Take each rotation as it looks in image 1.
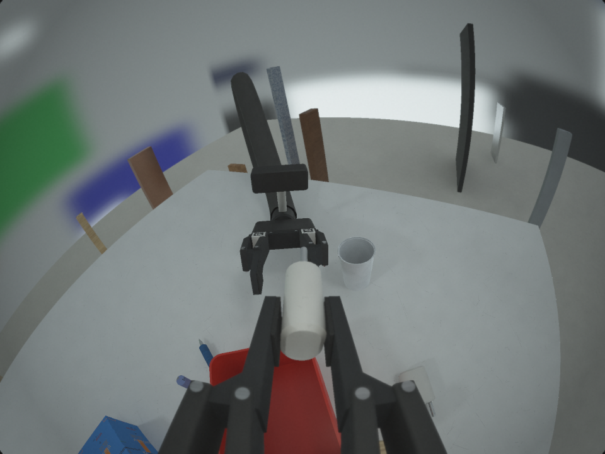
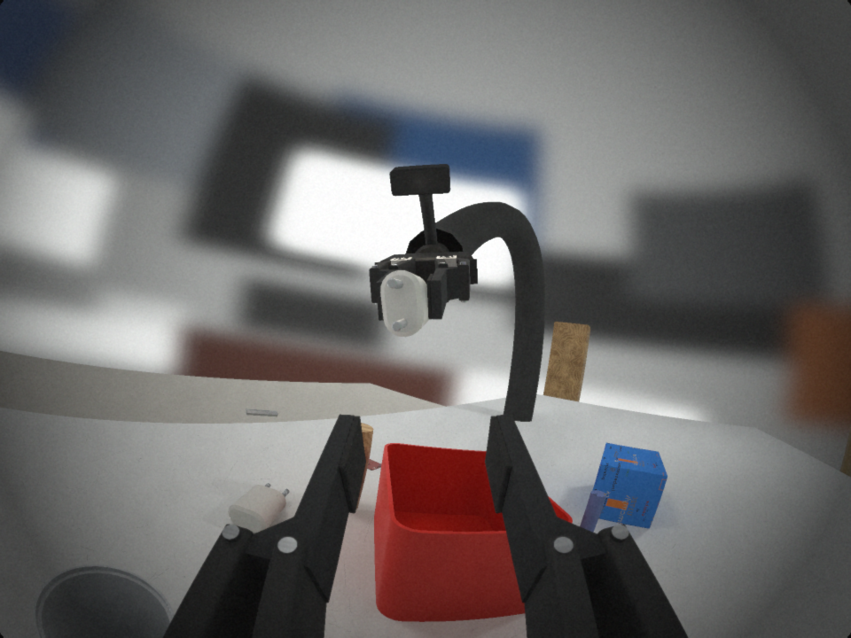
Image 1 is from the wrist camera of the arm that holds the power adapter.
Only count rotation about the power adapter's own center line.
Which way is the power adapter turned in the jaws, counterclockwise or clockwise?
clockwise

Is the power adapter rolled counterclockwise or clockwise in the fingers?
clockwise

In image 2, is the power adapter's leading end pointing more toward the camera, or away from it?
toward
